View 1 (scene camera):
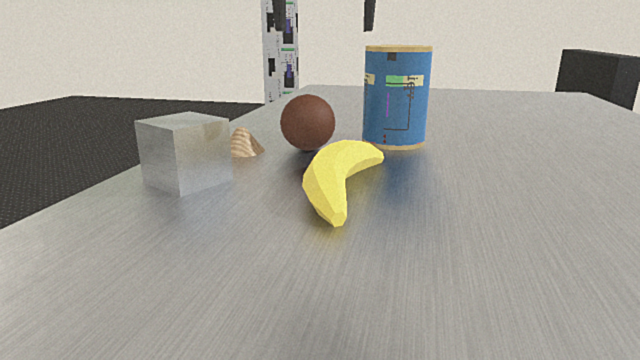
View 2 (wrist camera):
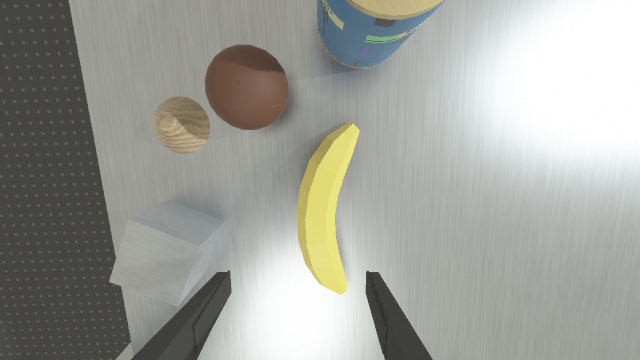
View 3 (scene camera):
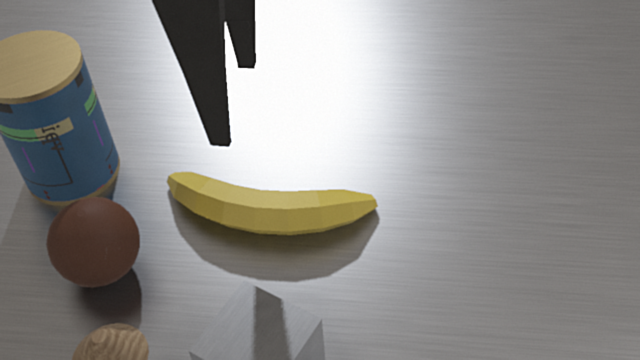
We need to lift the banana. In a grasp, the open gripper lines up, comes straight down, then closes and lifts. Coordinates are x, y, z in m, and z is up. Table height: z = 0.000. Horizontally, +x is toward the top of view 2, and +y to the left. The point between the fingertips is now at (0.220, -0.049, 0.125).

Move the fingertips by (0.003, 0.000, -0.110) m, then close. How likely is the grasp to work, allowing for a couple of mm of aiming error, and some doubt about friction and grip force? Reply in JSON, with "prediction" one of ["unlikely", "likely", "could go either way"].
{"prediction": "could go either way"}

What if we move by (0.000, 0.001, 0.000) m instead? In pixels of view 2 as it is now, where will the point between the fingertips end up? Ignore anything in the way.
(297, 281)

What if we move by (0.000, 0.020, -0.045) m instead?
(272, 243)
